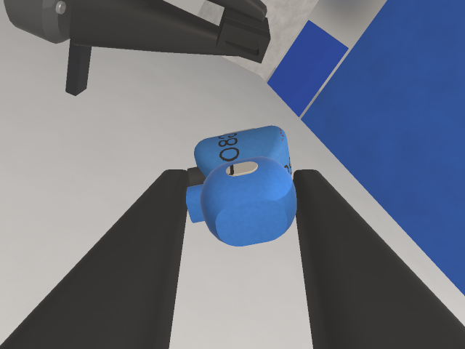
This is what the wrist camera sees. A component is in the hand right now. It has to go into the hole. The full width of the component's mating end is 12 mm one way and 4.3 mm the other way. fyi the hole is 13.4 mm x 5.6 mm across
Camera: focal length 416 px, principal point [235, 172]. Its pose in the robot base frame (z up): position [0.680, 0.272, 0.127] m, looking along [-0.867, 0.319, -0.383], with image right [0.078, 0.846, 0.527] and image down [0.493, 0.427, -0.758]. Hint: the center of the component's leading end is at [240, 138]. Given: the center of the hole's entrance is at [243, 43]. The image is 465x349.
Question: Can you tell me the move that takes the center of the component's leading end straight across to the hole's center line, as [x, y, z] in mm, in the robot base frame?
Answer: [0.4, -0.6, 2.5]

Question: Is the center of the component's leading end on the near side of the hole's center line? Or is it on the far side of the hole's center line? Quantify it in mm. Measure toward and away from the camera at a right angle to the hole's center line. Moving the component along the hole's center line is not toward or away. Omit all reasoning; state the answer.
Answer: 2.4 mm to the far side

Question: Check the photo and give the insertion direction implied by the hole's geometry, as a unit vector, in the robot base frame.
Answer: [-0.99, 0.00, 0.17]

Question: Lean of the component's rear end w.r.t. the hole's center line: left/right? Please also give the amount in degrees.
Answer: 3 degrees right

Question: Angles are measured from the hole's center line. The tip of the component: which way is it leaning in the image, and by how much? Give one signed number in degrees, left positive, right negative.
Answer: 3°

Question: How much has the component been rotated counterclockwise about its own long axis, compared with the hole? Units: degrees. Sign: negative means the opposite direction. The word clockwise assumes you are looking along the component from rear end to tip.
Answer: 29

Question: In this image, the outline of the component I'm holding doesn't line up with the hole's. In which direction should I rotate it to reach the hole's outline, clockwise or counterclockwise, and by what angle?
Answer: Clockwise, 29°.

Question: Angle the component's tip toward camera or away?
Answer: toward

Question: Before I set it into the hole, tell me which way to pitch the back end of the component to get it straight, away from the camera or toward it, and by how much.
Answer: Away from the camera by 9°

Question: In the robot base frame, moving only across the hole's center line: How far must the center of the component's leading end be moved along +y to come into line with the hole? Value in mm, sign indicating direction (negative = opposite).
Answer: -0.6

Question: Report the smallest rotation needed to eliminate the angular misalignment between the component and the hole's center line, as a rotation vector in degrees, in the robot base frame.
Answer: [0, 9, 2]
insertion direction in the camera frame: [0.01, -0.61, 0.79]
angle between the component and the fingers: 10 degrees
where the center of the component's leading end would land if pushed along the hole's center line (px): [240, 50]
